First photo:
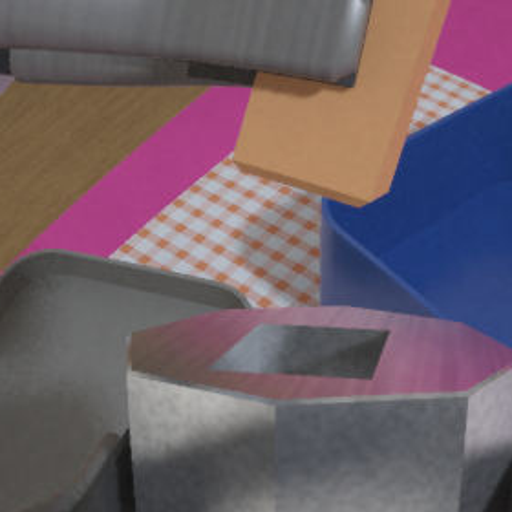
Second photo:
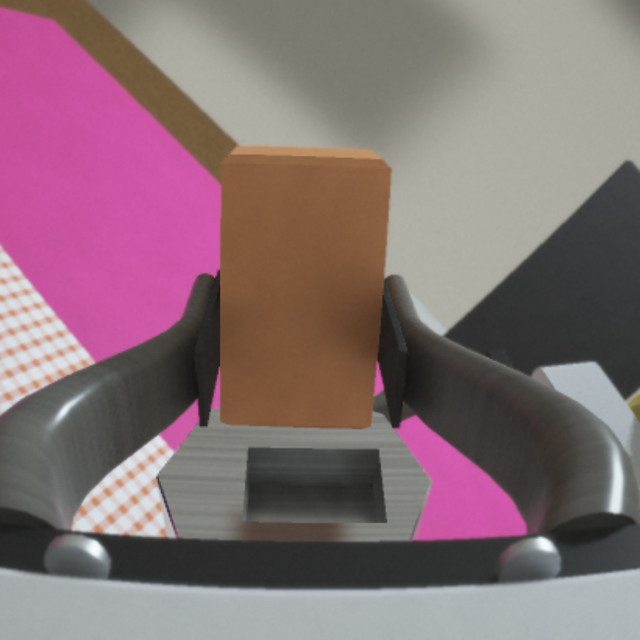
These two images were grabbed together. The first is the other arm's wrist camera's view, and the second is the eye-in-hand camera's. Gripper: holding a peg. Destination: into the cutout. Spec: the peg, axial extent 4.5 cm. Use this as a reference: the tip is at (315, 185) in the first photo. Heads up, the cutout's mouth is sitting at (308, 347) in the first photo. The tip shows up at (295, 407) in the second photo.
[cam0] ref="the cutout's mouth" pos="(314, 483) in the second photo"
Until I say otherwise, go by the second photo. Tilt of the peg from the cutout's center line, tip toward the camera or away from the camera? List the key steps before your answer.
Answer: If it were straight, the peg would be seen about 47° from end-on
It's seen about 63° from end-on
Its tail end leans 63 - 47 = 16° away from the camera, so its tip points toward the camera
Answer: toward

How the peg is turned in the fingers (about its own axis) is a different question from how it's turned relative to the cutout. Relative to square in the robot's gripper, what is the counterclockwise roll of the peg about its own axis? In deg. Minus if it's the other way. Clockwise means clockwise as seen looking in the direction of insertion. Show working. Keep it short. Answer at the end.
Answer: Across its tip, its midline runs from (231, 405) to (358, 409)
Square in the fingers, that would run from (231, 404) to (358, 409)
So it's rolled about 0°
Answer: 0

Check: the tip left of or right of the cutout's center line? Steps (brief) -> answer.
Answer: Tip at (295, 407), cutout at (314, 483)
Gap along the axis ≈ 21.1 mm
Pushed straight in, it lands at (292, 484)
Its miss has a component of 21.9 px left
Scale that way ≈ 5.05 px/mm
Offset = 21.9 / 5.05 = 4.3 mm
Answer: left

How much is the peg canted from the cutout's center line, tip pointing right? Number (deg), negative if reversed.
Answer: 0

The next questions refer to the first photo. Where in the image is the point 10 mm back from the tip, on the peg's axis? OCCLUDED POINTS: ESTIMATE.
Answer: (338, 113)

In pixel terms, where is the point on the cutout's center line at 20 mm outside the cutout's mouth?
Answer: (310, 194)

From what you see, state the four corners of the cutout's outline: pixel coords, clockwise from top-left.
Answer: (205, 369), (260, 323), (390, 330), (371, 380)

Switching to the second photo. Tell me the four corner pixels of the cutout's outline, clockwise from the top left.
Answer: (248, 447), (378, 448), (387, 522), (242, 521)

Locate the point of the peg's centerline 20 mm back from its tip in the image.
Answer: (300, 299)

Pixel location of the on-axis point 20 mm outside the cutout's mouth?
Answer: (319, 411)

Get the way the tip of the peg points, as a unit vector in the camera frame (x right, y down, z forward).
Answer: [-0.02, 0.95, 0.31]

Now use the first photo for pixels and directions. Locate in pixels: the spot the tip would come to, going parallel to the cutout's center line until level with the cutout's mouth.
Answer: (313, 340)
